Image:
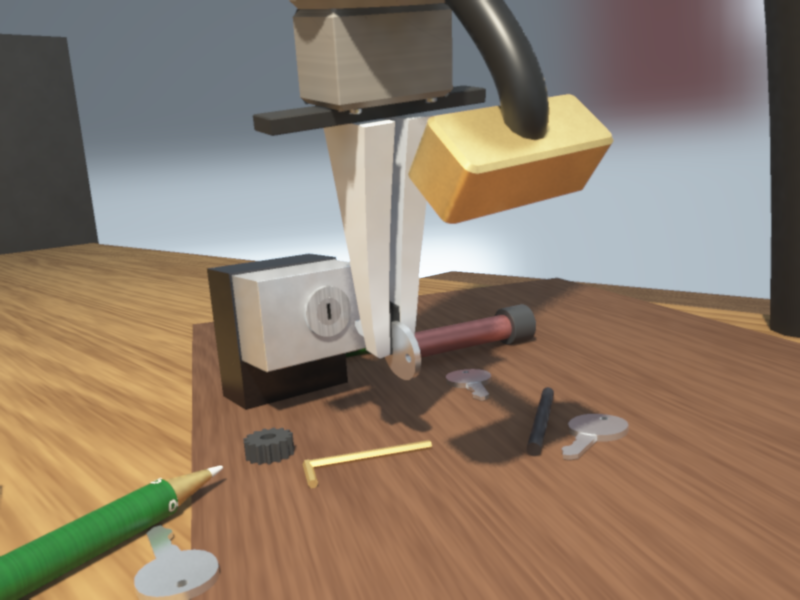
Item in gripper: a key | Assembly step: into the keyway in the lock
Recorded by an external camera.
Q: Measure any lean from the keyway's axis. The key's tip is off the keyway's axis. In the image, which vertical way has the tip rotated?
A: Up
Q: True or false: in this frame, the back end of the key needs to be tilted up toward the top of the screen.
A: True
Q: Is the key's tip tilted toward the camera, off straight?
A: Yes.
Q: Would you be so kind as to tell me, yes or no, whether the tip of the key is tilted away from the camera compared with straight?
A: No
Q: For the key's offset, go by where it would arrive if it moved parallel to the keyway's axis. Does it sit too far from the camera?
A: No.
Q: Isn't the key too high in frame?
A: No
